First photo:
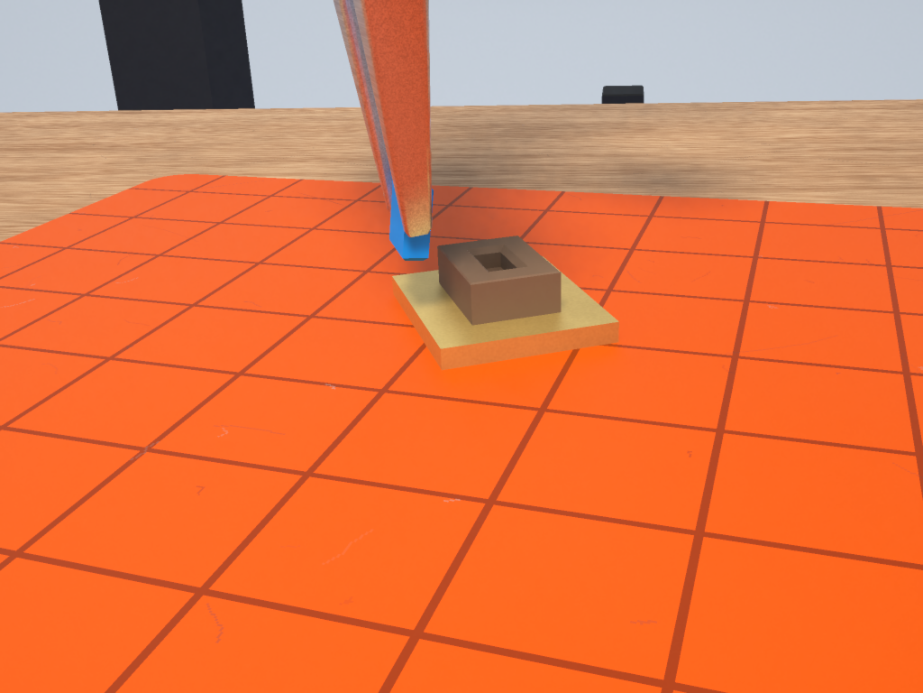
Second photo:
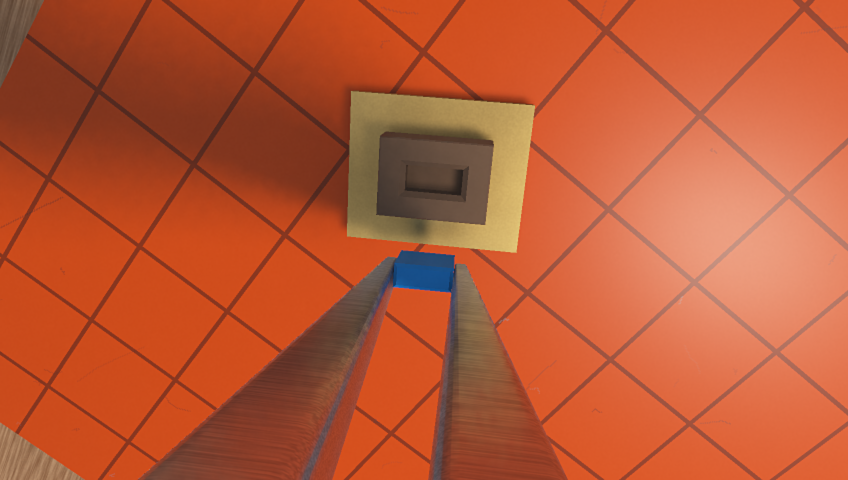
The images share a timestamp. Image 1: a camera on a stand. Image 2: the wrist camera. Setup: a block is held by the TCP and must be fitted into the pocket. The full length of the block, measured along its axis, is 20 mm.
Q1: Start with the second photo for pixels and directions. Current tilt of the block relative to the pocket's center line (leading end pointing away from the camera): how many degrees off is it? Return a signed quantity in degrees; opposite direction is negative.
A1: 7
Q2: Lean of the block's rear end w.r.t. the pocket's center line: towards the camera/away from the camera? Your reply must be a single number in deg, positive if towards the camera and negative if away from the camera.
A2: 7
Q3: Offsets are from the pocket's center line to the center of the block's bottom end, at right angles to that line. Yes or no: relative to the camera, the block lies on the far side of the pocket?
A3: Yes
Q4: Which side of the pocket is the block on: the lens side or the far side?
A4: the far side
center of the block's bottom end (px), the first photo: [408, 251]
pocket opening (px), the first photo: [496, 257]
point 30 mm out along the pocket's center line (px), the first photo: [493, 149]
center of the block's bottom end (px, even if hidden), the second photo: [427, 262]
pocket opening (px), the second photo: [433, 181]
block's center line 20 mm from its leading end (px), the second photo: [422, 278]
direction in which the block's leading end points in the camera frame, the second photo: [0.07, -0.18, 0.98]
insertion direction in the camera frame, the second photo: [0.10, -0.30, 0.95]
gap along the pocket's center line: 5.0 mm
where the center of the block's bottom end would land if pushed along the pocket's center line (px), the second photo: [428, 257]
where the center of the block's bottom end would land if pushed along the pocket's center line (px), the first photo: [409, 269]
